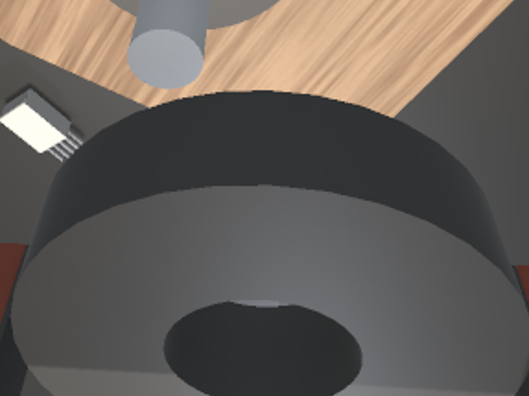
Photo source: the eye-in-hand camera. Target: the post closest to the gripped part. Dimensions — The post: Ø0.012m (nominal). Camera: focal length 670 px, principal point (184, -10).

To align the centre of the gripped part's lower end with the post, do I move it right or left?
left
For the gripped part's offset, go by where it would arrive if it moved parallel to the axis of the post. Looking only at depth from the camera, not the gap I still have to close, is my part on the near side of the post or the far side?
It's on the far side.
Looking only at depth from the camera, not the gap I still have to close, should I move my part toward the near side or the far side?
Toward the near side.
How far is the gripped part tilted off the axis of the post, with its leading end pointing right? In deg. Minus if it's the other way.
-0.1
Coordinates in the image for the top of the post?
(165, 60)
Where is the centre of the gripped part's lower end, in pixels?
(260, 256)
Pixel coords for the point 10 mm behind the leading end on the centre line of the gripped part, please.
(261, 339)
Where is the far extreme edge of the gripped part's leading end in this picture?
(240, 371)
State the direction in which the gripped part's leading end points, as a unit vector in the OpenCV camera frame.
[0.09, -0.55, 0.83]
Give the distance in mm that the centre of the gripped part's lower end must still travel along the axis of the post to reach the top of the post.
31.5 mm
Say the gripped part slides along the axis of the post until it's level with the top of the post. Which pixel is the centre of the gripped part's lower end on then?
(260, 79)
